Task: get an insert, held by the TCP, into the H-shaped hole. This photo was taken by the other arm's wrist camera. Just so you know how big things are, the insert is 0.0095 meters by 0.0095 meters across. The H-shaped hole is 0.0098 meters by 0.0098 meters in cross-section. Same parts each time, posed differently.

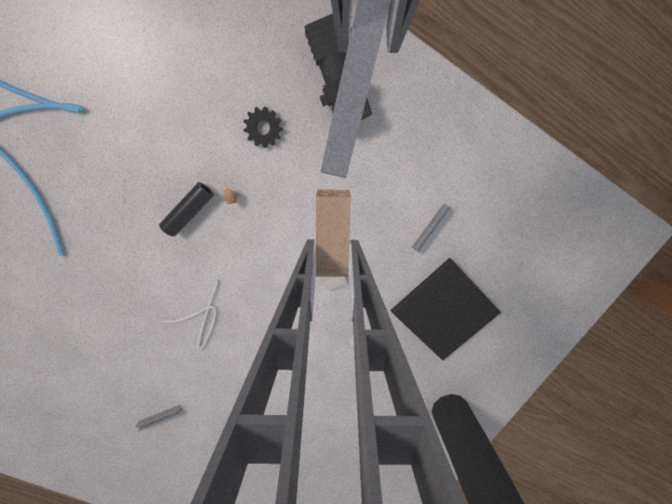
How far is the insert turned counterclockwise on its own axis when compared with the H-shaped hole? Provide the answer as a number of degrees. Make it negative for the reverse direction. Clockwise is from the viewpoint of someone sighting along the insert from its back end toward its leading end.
0
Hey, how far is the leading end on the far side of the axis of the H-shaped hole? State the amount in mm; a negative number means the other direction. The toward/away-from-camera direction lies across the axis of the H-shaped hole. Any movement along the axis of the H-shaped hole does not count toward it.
-3.6
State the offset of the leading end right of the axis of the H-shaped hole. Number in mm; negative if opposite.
-0.2
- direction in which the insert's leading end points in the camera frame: [-0.24, 0.90, 0.36]
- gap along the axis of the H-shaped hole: 8.0 mm

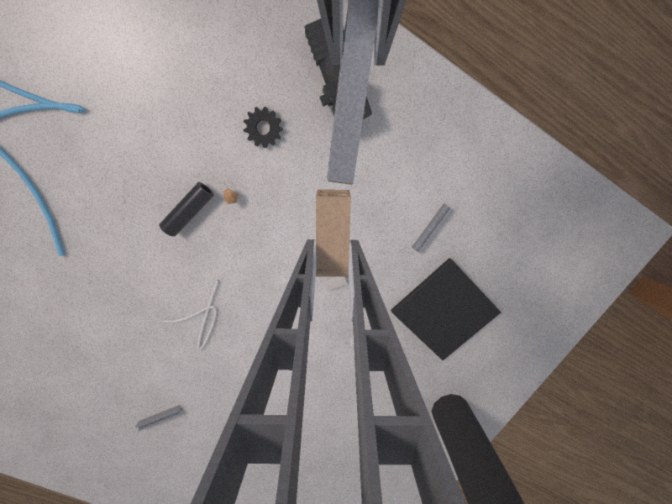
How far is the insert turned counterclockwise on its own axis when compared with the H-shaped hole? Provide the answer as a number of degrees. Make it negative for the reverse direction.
3
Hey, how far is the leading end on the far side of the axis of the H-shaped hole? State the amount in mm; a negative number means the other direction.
-1.2
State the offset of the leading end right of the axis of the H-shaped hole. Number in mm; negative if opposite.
2.2
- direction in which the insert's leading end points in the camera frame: [-0.13, 0.94, 0.31]
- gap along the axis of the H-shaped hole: 4.6 mm

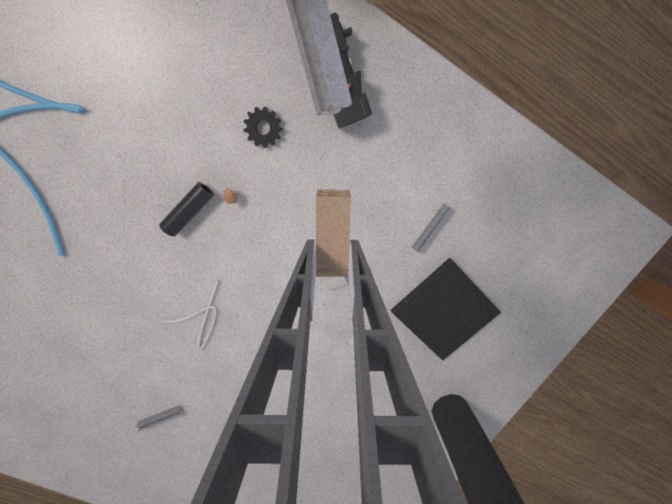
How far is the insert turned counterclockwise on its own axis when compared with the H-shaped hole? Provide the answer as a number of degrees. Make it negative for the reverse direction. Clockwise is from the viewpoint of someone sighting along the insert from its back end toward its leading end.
40
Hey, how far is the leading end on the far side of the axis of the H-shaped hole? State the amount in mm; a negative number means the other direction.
2.6
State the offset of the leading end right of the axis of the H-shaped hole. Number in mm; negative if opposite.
0.0
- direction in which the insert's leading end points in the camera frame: [0.26, 0.95, 0.17]
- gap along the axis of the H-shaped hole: 29.5 mm

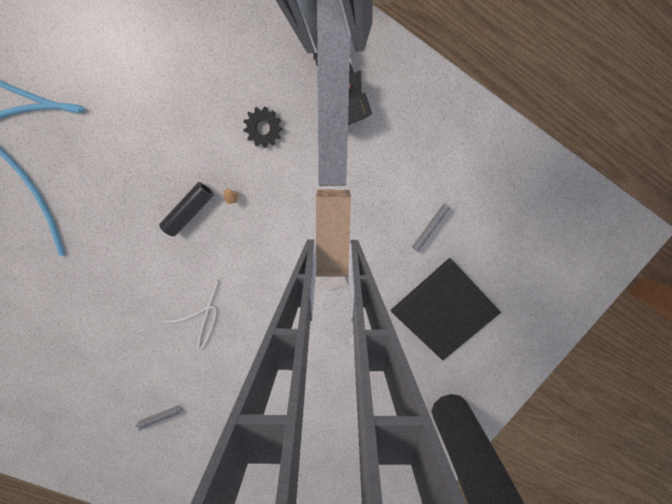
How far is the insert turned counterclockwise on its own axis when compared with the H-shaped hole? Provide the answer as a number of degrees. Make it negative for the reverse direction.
2
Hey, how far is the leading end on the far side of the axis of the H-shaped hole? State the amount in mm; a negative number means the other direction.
-10.4
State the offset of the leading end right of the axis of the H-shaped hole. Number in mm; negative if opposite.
-0.5
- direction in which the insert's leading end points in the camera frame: [-0.01, 0.92, 0.38]
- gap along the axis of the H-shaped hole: 5.6 mm

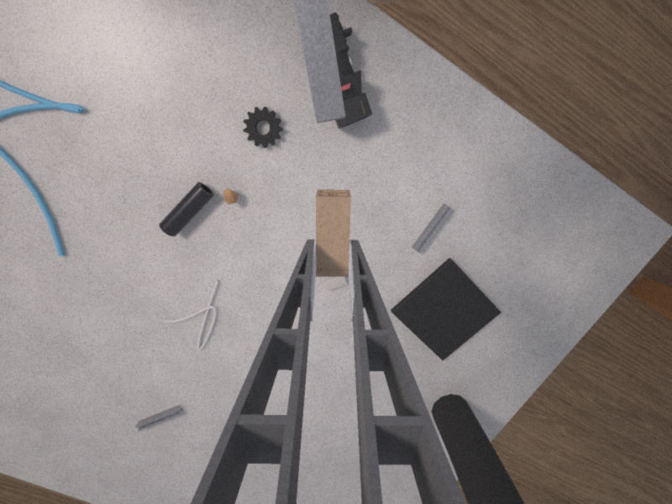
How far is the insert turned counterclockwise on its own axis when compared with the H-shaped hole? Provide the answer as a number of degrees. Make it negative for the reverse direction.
0
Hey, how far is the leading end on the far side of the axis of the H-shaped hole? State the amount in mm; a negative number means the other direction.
-8.3
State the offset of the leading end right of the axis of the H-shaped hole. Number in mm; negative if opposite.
-1.1
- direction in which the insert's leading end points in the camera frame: [0.17, 0.91, 0.38]
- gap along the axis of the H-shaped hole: 26.3 mm

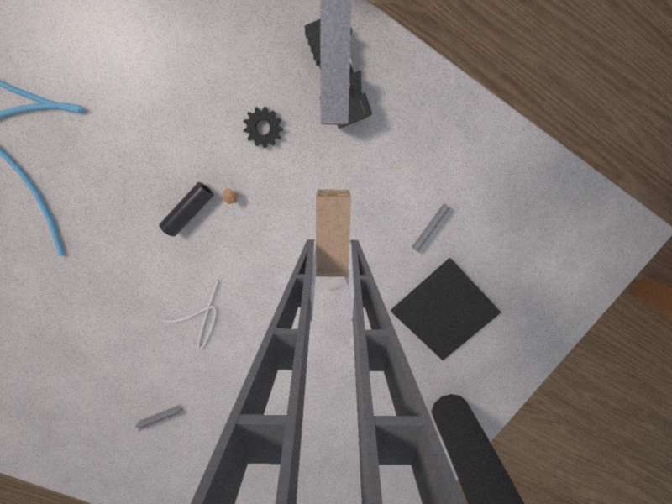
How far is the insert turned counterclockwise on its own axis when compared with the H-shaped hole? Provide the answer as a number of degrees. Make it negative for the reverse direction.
0
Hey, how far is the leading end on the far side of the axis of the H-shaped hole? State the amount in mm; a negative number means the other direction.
0.0
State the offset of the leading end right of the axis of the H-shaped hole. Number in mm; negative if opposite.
0.0
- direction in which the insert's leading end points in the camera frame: [-0.02, 0.93, 0.38]
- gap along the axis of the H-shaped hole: 24.9 mm

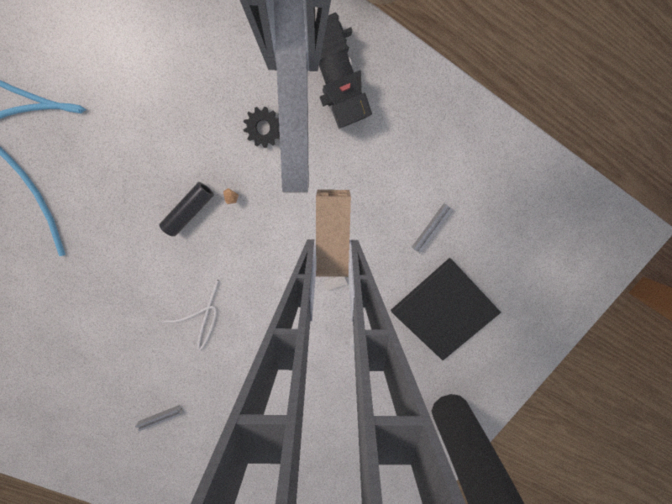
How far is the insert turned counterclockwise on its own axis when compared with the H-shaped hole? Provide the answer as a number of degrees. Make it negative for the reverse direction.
2
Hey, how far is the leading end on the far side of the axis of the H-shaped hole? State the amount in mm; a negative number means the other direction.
-0.3
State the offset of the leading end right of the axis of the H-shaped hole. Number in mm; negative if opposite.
-14.3
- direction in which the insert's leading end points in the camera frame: [-0.02, 0.91, 0.41]
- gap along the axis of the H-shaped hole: 1.2 mm

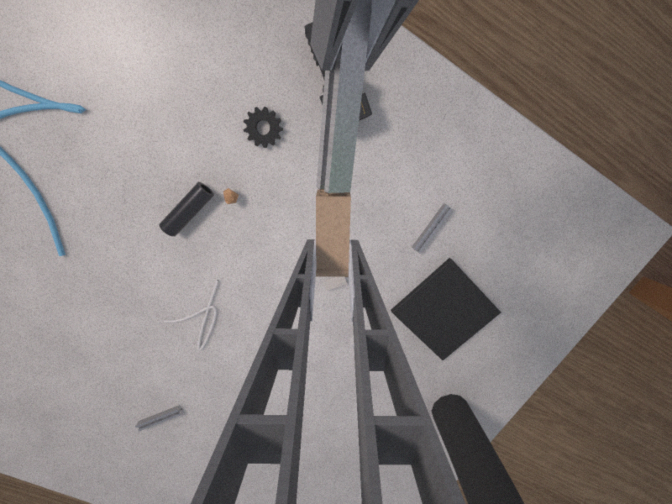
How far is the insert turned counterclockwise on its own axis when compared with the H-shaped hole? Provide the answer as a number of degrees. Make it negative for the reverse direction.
31
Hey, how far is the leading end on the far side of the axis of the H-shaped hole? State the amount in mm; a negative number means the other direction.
-2.4
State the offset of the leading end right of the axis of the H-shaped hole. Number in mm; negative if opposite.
-0.2
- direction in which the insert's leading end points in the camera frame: [-0.10, 0.92, 0.38]
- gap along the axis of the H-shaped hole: 1.4 mm
